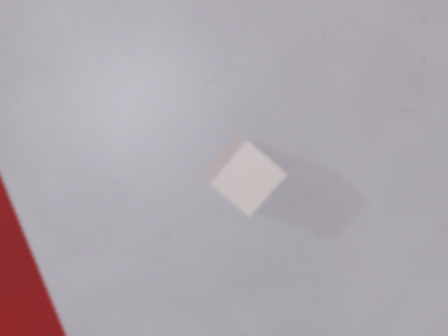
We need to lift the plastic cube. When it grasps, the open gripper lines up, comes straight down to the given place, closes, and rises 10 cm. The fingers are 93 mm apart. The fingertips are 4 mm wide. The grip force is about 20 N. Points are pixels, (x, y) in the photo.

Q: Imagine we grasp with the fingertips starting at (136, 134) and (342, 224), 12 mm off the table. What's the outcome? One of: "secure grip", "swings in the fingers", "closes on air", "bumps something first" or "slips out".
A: secure grip
